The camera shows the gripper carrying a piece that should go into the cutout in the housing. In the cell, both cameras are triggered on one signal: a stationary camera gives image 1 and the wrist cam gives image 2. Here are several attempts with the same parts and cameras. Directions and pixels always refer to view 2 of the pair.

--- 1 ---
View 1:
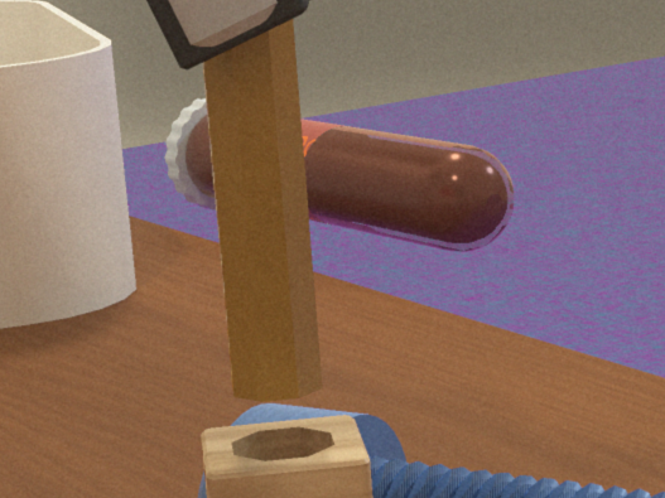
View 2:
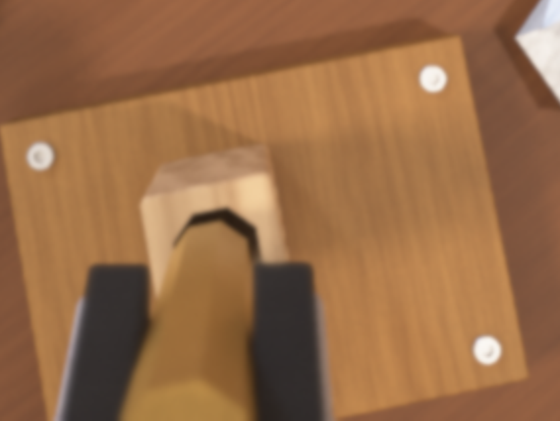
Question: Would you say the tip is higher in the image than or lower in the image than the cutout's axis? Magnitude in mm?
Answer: lower, 0.2 mm
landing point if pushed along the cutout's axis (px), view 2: (212, 254)

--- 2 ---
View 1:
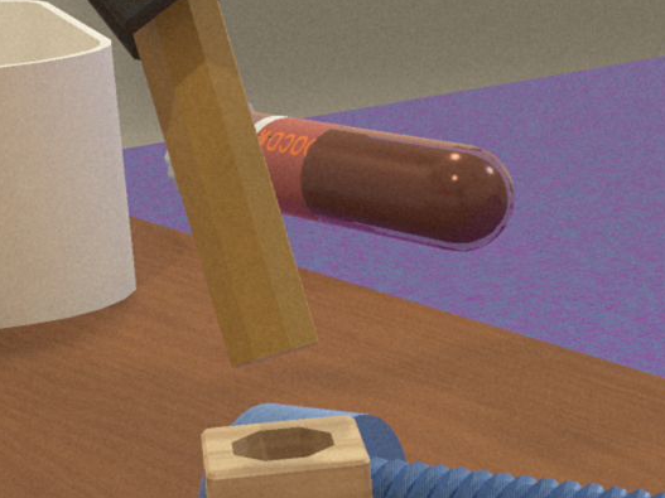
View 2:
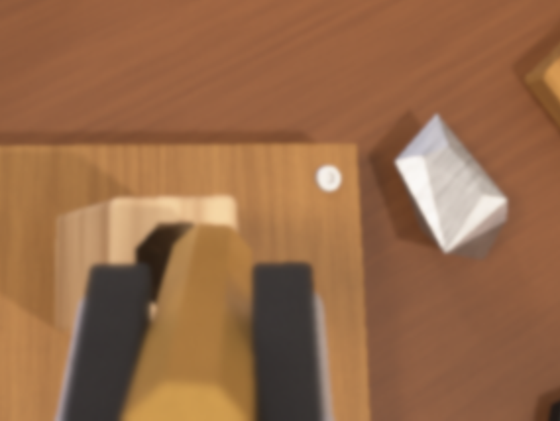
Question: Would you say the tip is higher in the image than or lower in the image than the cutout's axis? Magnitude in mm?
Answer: higher, 0.1 mm
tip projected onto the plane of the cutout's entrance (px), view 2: (189, 265)

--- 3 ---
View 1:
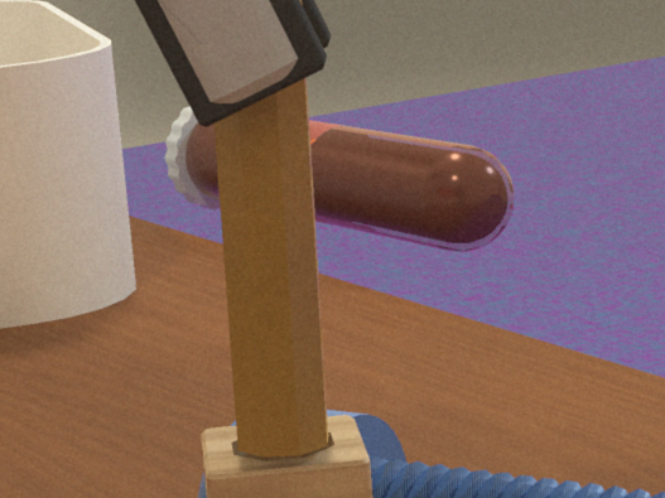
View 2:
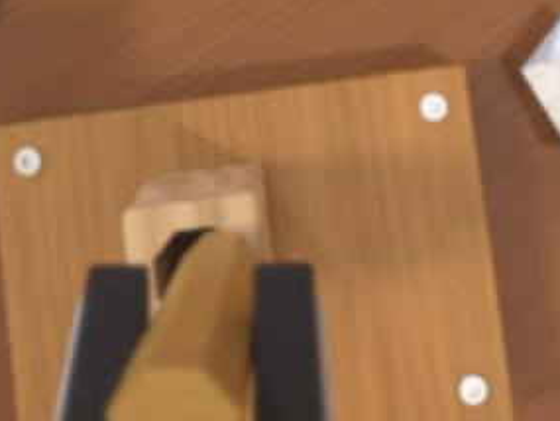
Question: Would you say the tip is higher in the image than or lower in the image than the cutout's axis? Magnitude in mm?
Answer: higher, 0.3 mm
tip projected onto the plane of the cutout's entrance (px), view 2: (223, 270)

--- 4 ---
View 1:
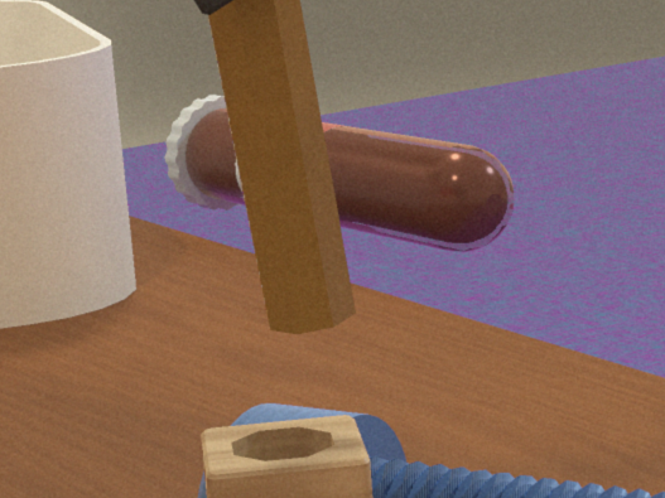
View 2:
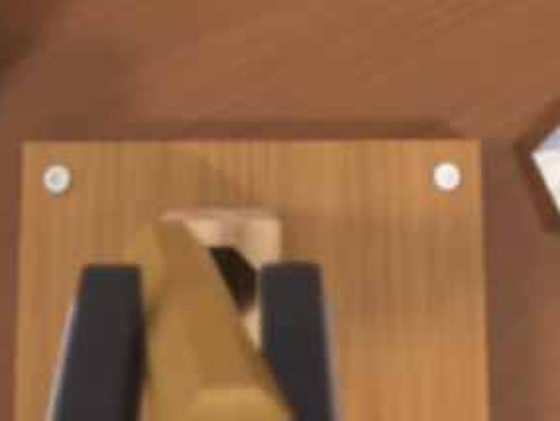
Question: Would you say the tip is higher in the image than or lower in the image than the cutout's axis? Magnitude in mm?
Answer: higher, 4.4 mm
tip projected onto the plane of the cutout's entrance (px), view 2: (170, 252)

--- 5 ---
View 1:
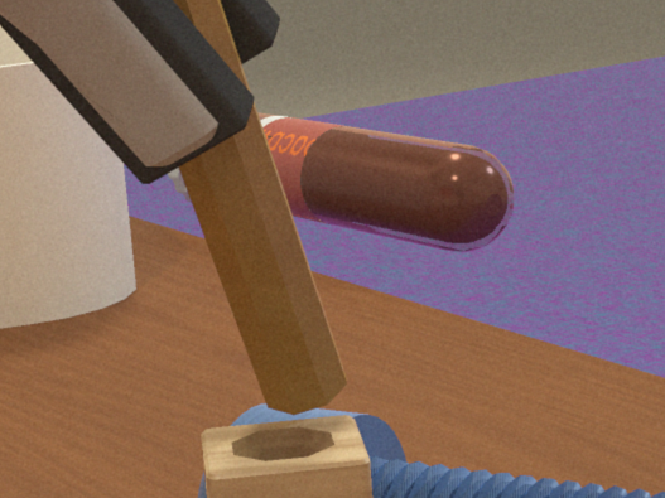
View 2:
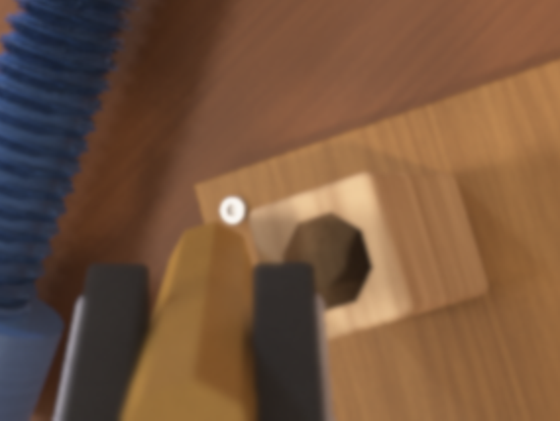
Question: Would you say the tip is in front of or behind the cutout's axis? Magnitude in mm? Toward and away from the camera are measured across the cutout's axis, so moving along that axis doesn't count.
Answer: behind, 13.8 mm
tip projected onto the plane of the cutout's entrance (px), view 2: (218, 262)

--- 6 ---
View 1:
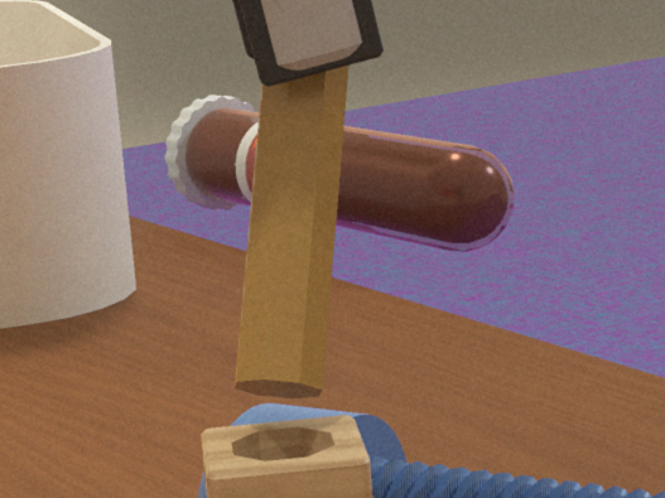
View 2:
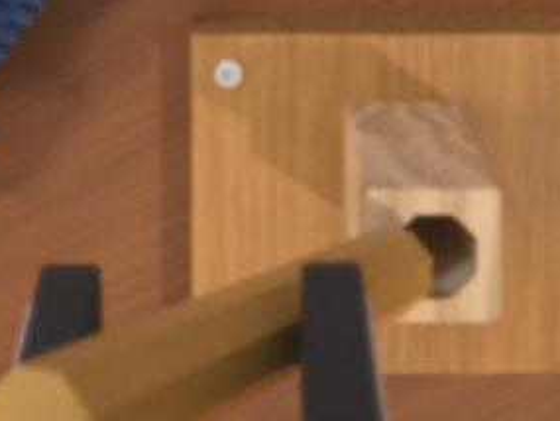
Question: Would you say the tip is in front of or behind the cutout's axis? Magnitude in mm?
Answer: in front, 1.7 mm
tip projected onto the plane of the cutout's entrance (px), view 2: (390, 255)
